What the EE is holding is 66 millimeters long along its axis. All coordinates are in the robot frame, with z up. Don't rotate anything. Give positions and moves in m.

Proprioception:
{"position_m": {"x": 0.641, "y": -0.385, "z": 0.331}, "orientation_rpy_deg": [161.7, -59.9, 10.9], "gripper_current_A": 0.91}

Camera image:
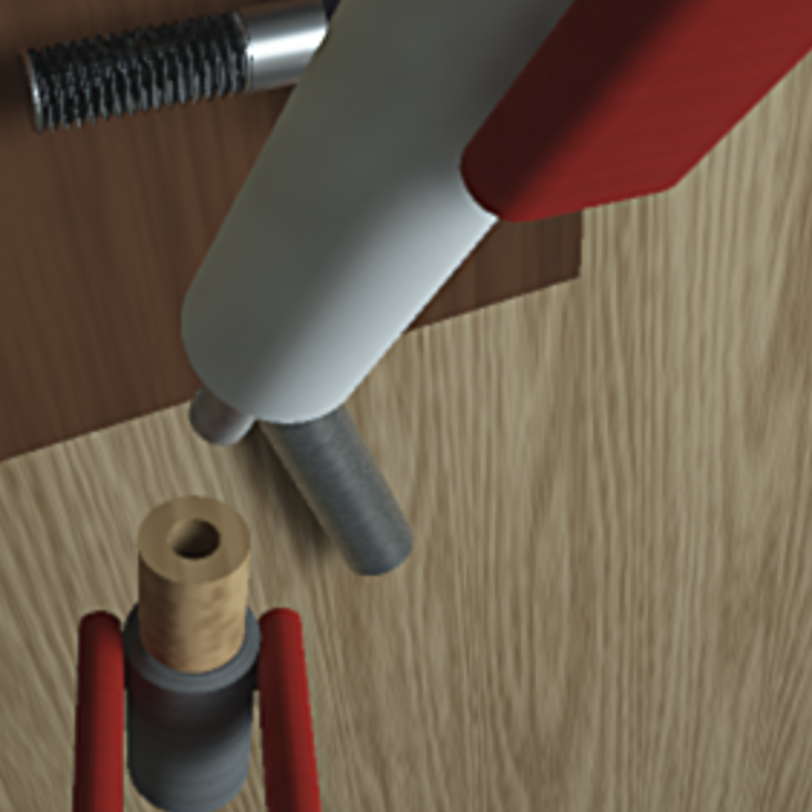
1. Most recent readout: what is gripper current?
0.91 A
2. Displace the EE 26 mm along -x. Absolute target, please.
{"x": 0.615, "y": -0.385, "z": 0.331}
